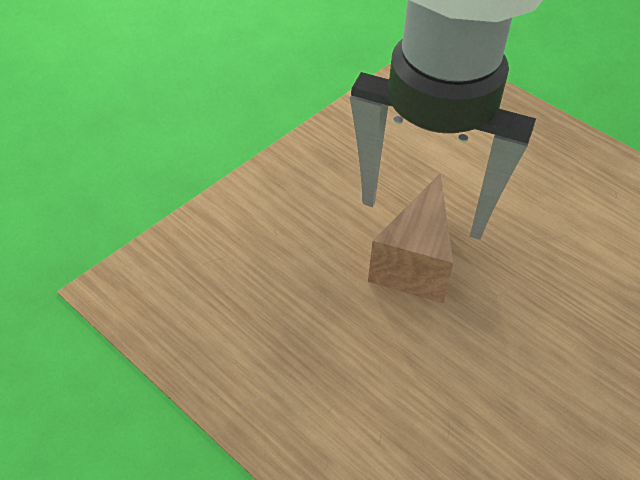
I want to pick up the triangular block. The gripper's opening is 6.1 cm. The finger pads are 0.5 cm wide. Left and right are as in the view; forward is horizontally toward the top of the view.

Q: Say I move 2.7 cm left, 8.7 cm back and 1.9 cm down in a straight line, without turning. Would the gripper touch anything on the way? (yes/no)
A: no
